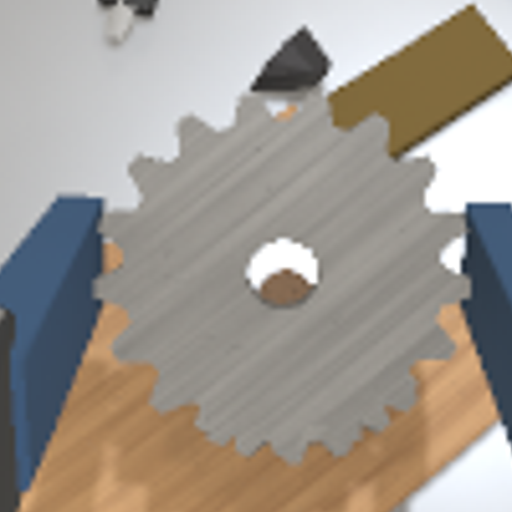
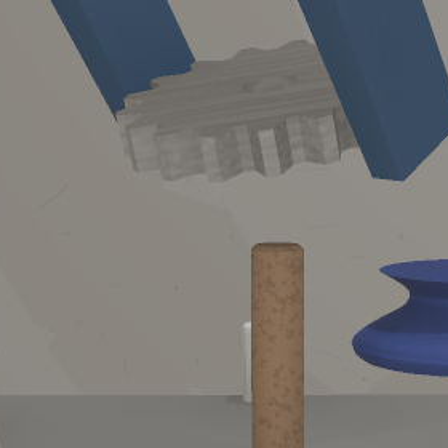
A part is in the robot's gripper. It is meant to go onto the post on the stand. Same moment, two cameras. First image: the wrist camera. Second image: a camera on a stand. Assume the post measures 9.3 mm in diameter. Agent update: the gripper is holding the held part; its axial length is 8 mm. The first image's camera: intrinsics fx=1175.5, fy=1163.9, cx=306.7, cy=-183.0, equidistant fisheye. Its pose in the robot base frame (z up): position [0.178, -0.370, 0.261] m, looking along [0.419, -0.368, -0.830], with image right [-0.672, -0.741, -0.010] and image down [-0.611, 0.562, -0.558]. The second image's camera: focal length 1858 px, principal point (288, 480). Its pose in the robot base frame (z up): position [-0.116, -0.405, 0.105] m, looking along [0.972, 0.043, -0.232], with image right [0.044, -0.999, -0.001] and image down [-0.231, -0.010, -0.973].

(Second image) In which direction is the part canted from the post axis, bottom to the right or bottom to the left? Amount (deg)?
10.1° right
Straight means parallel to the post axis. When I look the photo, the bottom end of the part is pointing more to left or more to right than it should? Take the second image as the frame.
right
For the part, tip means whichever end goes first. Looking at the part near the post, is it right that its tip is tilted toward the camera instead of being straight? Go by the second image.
No
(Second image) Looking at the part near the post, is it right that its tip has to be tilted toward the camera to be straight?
Yes
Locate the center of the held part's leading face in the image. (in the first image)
(282, 270)
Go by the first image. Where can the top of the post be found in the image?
(286, 294)
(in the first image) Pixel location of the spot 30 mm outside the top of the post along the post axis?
(280, 256)
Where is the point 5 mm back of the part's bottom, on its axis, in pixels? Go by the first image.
(283, 273)
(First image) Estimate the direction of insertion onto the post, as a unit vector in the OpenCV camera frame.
[0.01, 0.56, 0.83]
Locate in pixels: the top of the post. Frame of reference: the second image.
(277, 244)
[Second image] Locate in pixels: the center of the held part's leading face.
(277, 126)
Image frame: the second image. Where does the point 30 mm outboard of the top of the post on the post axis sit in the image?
(277, 68)
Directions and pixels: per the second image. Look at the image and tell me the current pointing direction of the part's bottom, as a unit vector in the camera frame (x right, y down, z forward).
[0.17, 0.87, 0.46]
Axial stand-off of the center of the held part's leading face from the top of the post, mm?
20.2 mm
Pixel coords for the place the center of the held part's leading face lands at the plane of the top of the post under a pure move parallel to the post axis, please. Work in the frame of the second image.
(277, 244)
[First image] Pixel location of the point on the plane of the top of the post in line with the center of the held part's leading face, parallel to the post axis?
(286, 294)
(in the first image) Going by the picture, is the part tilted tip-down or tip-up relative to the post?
tip-up
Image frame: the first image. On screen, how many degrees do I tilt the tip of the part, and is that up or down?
17.0°, down
